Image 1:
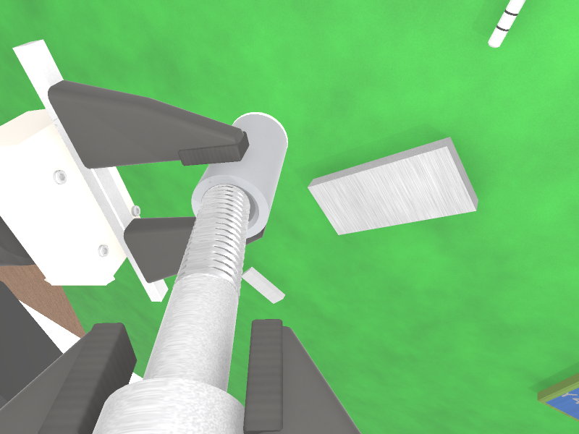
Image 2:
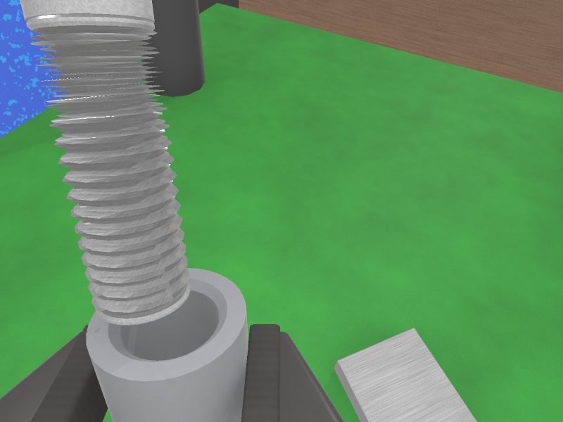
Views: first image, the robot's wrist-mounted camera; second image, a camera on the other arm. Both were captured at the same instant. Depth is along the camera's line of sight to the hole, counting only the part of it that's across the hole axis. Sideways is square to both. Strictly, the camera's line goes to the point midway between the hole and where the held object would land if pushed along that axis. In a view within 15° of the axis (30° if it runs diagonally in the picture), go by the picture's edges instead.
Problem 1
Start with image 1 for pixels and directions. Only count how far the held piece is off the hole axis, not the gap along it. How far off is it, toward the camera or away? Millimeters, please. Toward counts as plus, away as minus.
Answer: +3.7 mm
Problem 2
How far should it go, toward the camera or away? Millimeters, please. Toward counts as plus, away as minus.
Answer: -3.7 mm
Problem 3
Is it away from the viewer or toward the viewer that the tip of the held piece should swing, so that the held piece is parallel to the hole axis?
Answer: Toward
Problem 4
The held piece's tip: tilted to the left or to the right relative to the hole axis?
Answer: Left
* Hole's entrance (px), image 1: (230, 209)
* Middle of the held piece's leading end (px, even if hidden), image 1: (226, 204)
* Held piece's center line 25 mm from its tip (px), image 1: (215, 252)
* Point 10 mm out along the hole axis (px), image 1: (222, 227)
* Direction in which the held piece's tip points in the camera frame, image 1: [-0.02, -0.55, 0.84]
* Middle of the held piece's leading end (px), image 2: (144, 298)
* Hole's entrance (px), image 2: (169, 314)
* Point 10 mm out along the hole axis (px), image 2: (161, 268)
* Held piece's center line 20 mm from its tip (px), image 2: (124, 187)
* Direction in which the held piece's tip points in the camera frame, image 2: [0.03, 0.94, 0.35]
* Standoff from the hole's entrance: 3.0 mm
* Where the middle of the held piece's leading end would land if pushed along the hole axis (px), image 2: (147, 312)
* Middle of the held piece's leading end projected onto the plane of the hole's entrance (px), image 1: (228, 199)
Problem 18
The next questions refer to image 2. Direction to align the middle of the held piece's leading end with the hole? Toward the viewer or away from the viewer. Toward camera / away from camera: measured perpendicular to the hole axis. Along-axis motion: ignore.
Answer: Toward
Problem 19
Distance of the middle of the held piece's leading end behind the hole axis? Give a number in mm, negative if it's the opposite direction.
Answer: +2.2
